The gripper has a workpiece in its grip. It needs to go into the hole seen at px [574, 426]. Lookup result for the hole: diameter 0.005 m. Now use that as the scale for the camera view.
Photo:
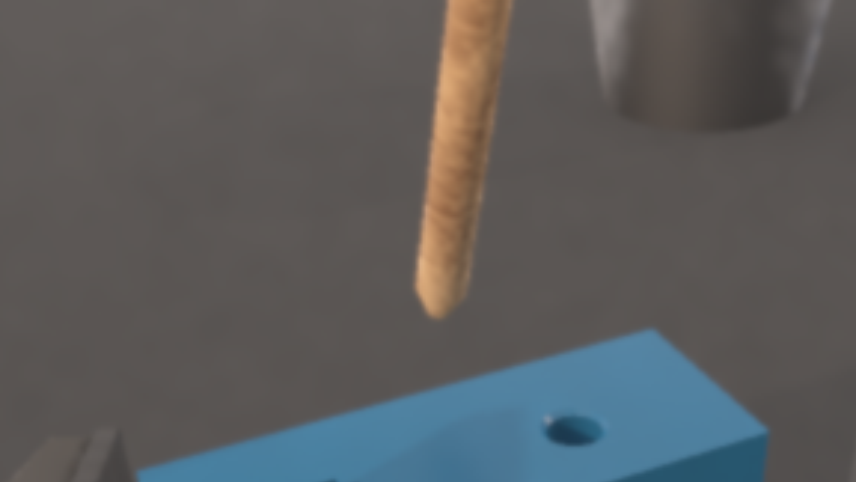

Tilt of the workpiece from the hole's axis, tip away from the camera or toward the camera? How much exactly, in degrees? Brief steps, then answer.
If it were straight, the workpiece would be seen about 61° from end-on
It's seen about 48° from end-on
Its rear end leans 61 - 48 = 13° toward the camera, so its tip points away from the camera
Answer: away, 13°

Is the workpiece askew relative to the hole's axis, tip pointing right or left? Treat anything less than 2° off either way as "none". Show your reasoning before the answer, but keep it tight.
Tip at (438, 310)
20 mm back along its center line: (464, 116)
If it were straight, that would be at (421, 86)
The difference has a component of 43.4 px right
At about 12.72 px/mm, that's 43.4 / 12.72 = 3.4 mm
Its rear end leans asin(3.4 / 20) = 10° that way, so its tip points left
Answer: left

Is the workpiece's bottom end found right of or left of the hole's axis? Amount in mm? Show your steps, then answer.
Tip at (438, 310), hole at (574, 426)
Gap along the axis ≈ 7.2 mm
Pushed straight in, it lands at (443, 378)
Its miss has a component of 128.4 px left
Scale that way ≈ 11.01 px/mm
Offset = 128.4 / 11.01 = 11.7 mm
Answer: left, 11.7 mm

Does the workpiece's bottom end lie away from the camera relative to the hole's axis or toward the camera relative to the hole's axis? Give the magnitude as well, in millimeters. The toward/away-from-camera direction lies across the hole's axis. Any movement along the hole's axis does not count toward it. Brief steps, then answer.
Tip at (438, 310), hole at (574, 426)
Gap along the axis ≈ 7.2 mm
Pushed straight in, it lands at (443, 378)
Its miss has a component of 52.6 px away from the camera
Scale that way ≈ 6.03 px/mm
Offset = 52.6 / 6.03 = 8.7 mm
Answer: away, 8.7 mm
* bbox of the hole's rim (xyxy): [546, 410, 602, 442]
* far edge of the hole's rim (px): (572, 410)
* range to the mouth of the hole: 11.4 cm
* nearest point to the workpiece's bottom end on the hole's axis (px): (574, 355)
